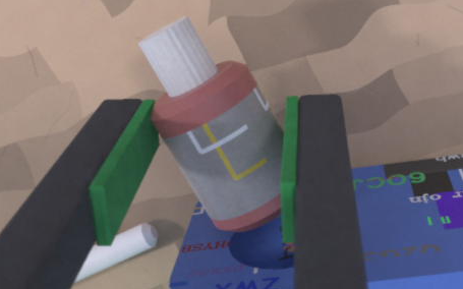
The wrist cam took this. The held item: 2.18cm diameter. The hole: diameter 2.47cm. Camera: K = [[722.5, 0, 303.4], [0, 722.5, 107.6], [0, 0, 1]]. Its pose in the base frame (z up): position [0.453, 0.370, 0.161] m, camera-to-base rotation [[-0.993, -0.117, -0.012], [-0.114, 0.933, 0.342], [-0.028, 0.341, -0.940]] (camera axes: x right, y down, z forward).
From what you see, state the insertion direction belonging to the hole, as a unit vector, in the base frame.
[-0.26, 0.96, 0.00]

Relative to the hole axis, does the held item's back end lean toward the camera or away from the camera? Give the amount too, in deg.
away, 5 deg

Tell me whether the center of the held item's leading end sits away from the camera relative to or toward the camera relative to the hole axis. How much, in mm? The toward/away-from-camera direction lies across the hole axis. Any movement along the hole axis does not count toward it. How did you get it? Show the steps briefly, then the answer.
Leading end at (265, 205), hole at (288, 235)
Gap along the axis ≈ 5.0 mm
Pushed straight in, it lands at (269, 227)
Its miss has a component of 12.0 px away from the camera
Scale that way ≈ 2.34 px/mm
Offset = 12.0 / 2.34 = 5.1 mm
=> away, 5.1 mm

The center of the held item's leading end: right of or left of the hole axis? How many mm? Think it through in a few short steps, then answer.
Leading end at (265, 205), hole at (288, 235)
Gap along the axis ≈ 5.0 mm
Pushed straight in, it lands at (269, 227)
Its miss has a component of 17.3 px left
Scale that way ≈ 4.83 px/mm
Offset = 17.3 / 4.83 = 3.6 mm
=> left, 3.6 mm

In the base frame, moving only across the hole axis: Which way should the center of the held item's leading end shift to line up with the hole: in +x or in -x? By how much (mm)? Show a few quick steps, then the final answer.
Move right ≈ 3.6 mm, along [-0.95, -0.26, -0.15]
Move away from the camera ≈ -5.1 mm, along [0.15, 0.04, -0.99]
x: 3.6 × -0.95 + -5.1 × 0.15 = -4.2 mm
=> -x, 4.2 mm

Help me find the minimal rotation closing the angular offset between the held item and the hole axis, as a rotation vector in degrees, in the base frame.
[-2, 0, -19]

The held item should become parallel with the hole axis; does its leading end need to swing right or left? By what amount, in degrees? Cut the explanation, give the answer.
left, 18 deg

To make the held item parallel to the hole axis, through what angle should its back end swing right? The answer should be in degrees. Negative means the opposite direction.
18

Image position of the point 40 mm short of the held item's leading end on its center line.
(167, 37)

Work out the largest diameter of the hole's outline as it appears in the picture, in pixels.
121 px

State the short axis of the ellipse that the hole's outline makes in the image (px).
60 px

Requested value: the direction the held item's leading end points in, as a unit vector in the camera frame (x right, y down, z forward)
[0.46, 0.85, 0.26]

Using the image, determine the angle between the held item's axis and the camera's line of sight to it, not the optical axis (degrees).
70 deg

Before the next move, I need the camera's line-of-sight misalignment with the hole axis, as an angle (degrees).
61 deg

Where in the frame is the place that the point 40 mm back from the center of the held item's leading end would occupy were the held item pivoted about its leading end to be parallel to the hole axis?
(229, 19)
